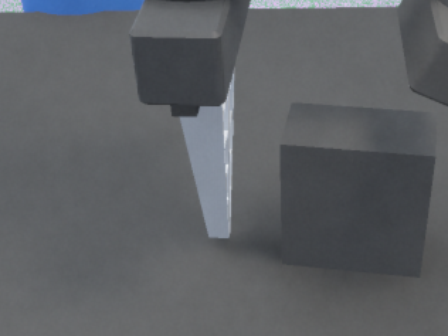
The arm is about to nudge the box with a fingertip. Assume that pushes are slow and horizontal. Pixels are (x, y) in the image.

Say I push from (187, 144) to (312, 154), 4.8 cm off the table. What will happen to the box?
It slides along with almost no turn.
